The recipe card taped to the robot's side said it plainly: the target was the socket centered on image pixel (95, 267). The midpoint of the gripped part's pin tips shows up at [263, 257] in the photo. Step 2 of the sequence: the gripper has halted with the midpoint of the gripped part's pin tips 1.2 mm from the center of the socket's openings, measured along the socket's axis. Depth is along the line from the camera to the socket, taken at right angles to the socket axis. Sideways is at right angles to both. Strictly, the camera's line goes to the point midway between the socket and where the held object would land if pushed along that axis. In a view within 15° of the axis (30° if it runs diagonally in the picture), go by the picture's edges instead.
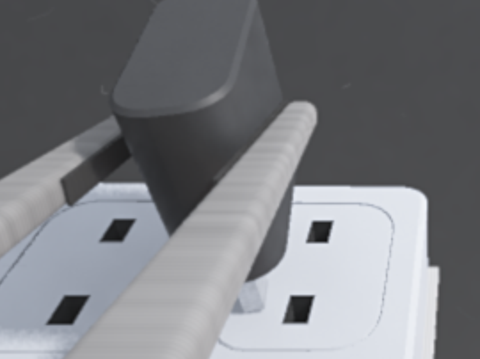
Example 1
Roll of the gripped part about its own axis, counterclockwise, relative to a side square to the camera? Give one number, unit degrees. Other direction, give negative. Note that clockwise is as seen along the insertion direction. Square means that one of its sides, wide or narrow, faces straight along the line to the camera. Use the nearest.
-20
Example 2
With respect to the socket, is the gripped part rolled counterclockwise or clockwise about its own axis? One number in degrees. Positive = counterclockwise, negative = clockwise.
7
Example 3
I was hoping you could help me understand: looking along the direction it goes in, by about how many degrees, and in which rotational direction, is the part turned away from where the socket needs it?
7° counterclockwise
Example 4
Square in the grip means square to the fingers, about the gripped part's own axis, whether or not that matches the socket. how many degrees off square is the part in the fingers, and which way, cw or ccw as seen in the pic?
11° ccw
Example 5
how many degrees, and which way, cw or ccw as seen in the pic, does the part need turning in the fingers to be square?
11° cw
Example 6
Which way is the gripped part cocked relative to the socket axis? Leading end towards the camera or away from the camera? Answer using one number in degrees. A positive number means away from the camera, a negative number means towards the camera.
1
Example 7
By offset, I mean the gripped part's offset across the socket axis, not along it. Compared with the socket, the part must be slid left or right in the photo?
Left
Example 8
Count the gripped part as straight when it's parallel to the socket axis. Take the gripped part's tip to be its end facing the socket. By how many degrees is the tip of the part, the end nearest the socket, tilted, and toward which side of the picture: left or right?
6° to the right
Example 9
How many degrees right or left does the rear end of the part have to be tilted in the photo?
6° right.
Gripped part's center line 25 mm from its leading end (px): [235, 173]
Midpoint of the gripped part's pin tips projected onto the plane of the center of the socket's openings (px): [264, 261]
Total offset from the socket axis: 34.5 mm
